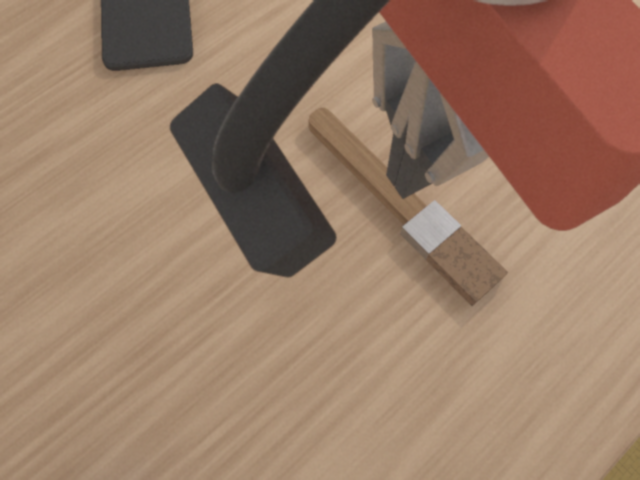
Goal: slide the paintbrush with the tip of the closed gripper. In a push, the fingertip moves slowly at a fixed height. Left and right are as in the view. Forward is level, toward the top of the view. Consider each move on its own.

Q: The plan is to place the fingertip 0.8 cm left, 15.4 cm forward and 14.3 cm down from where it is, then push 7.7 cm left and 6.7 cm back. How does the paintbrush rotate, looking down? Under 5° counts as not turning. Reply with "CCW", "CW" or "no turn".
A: CCW

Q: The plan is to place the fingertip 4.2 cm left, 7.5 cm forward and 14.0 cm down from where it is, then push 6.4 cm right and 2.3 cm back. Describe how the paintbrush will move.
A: It slides, and turns clockwise by about 10° (seen from above).

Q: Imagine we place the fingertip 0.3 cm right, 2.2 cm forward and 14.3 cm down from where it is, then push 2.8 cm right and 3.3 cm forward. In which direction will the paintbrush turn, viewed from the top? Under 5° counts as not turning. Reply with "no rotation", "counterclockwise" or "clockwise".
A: counterclockwise

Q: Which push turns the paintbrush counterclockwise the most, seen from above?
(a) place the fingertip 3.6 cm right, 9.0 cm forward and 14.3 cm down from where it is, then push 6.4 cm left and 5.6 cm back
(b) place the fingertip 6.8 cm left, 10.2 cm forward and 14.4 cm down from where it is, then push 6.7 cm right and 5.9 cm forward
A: (a)

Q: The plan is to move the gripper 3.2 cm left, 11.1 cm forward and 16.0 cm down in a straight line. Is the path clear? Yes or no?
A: No

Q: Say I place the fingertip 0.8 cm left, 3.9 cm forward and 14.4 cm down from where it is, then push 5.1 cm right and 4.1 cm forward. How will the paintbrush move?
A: It slides, and turns clockwise by about 35° (seen from above).

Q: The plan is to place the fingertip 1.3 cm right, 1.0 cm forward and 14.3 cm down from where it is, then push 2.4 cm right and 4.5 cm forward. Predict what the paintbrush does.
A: It slides, and turns counterclockwise by about 20° (seen from above).

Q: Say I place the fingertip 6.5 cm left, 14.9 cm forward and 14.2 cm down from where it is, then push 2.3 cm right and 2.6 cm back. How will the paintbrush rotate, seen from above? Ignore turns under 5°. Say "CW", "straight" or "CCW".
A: straight

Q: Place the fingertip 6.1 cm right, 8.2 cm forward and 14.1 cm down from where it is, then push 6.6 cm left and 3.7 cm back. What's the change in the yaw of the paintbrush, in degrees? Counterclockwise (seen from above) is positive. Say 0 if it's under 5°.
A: 21
